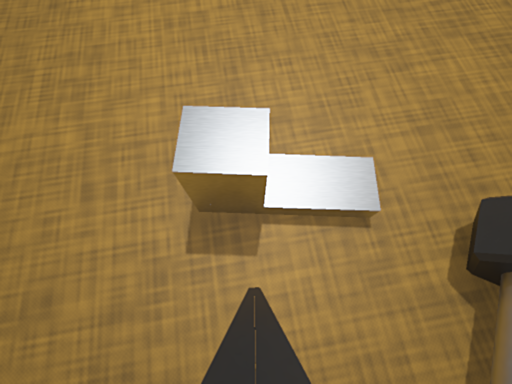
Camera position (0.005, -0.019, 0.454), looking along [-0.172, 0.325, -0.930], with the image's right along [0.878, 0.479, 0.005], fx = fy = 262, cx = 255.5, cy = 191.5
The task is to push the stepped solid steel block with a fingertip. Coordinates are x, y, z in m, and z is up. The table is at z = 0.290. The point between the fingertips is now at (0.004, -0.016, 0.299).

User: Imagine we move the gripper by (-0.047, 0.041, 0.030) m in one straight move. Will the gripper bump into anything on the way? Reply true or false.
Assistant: true

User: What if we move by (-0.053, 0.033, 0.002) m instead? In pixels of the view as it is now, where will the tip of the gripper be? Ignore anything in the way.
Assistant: (204, 197)
